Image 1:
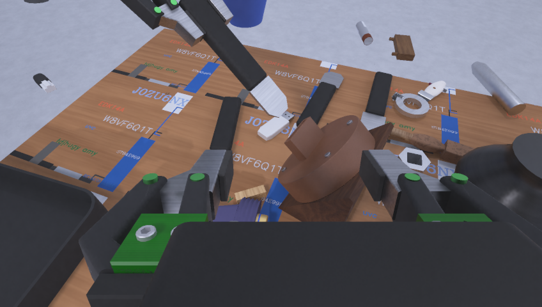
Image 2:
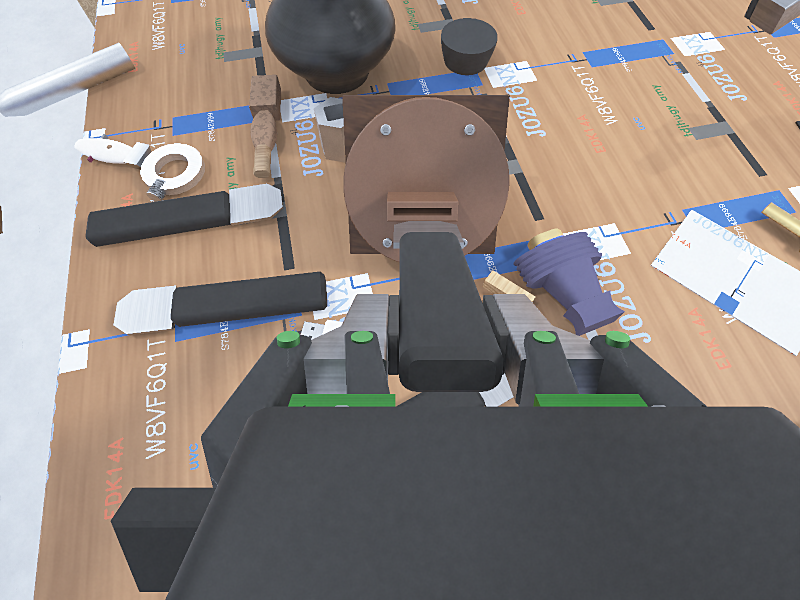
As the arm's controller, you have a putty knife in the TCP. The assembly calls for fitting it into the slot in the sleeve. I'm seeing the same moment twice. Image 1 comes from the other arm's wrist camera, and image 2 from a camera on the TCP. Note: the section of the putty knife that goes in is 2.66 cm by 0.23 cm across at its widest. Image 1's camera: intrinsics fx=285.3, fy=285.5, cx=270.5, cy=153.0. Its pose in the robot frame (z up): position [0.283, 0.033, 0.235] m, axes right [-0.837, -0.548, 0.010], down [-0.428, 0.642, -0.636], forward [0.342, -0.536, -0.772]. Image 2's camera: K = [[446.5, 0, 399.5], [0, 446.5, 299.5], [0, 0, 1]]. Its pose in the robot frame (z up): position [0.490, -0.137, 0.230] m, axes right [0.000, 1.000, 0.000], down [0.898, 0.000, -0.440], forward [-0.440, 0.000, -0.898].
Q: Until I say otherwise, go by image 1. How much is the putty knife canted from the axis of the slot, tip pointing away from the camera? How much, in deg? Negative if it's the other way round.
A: 0
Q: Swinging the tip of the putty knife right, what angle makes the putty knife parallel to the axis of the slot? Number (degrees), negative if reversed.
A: 0
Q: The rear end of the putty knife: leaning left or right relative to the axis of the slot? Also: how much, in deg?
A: 0°
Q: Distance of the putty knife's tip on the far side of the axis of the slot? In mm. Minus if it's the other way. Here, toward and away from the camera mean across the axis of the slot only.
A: 0.0
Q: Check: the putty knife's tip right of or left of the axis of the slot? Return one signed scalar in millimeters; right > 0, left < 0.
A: 0.0
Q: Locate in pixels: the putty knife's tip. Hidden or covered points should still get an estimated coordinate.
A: [283, 113]
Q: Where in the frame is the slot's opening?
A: [297, 129]
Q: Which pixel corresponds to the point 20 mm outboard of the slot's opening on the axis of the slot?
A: [282, 111]
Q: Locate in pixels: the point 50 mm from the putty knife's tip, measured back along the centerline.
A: [244, 66]
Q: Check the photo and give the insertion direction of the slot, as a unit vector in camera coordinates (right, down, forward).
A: [0.65, 0.73, 0.21]
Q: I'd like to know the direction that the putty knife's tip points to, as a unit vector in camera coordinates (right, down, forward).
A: [0.65, 0.73, 0.21]
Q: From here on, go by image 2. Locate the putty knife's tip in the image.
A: [424, 222]
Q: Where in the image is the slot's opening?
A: [422, 211]
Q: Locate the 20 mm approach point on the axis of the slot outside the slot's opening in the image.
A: [424, 223]
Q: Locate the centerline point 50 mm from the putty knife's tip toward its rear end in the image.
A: [431, 262]
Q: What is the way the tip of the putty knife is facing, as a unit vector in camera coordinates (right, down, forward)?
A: [0.00, -0.43, 0.90]
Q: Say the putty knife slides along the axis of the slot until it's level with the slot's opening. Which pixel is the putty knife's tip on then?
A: [422, 211]
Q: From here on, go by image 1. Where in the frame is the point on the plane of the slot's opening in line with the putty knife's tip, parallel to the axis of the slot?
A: [297, 129]
